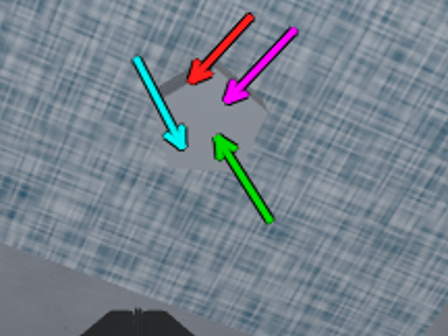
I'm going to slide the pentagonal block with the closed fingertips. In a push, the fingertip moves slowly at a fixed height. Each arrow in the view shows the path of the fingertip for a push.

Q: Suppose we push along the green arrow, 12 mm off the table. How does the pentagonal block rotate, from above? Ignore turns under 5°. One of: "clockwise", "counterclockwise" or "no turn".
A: no turn
